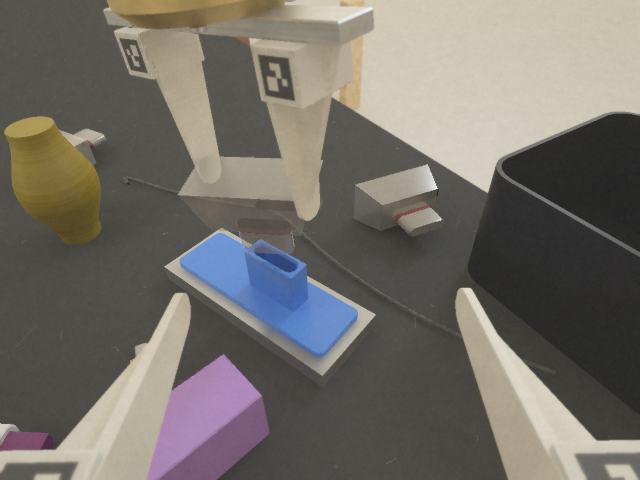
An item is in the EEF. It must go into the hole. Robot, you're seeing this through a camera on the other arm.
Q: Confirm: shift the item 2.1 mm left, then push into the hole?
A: Not yet. That move goes the wrong way. Tilt the item's top 4 degrees right and 3 degrees farther from the camera, pivoting on its leading end. Turn it 28 degrees clockwise, as seen from its top. Move the item 2.1 mm right. Then push it straight in.
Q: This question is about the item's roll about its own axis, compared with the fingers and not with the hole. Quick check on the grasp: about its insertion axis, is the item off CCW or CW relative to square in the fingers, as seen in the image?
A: CCW
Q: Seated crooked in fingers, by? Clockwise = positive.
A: -28°
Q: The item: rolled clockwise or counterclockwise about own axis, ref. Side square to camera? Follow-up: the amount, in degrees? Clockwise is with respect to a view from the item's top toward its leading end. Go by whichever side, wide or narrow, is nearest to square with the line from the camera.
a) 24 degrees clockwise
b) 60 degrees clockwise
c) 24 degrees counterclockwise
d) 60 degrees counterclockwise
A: a
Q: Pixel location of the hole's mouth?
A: [274, 257]
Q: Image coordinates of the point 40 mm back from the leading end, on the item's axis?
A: [253, 183]
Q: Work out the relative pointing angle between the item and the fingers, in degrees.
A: 7 degrees
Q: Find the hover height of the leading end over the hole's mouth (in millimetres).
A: 5.8 mm
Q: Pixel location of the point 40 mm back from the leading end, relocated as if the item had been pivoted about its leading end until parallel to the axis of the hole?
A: [260, 179]
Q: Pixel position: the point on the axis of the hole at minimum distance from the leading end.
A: [273, 248]
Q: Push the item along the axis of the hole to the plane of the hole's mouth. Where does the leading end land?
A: [270, 257]
